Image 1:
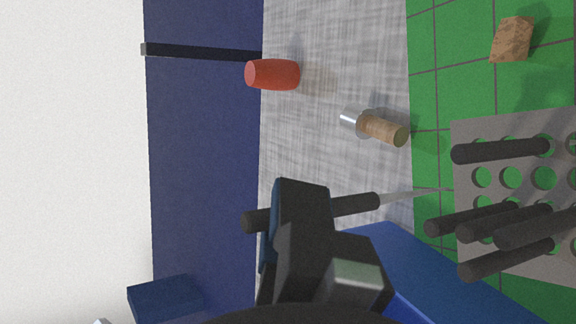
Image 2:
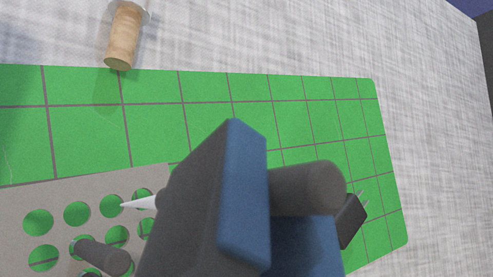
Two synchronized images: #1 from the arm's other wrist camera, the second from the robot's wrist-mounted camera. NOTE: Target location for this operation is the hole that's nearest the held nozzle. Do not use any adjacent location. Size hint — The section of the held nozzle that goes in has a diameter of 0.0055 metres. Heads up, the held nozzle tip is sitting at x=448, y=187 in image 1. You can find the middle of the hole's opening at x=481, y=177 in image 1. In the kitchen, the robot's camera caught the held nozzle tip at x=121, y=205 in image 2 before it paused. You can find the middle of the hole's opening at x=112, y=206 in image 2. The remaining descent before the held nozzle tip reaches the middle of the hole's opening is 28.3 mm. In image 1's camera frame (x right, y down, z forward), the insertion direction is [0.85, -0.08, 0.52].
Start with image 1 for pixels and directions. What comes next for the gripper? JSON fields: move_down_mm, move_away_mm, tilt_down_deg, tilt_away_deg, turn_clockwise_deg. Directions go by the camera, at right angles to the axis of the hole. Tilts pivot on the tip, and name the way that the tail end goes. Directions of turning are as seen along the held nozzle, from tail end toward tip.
{"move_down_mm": -2.6, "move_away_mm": -1.0, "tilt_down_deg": 0, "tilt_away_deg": 0, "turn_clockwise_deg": 0}
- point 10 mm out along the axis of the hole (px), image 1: x=470, y=179
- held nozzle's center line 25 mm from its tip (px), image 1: x=415, y=193
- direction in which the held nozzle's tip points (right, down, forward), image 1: [0.85, -0.08, 0.52]
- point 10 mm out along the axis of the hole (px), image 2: x=117, y=205
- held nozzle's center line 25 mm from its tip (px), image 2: x=139, y=203
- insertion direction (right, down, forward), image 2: [-0.57, 0.17, 0.81]
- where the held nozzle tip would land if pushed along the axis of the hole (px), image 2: x=106, y=206
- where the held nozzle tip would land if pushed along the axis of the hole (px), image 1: x=480, y=182
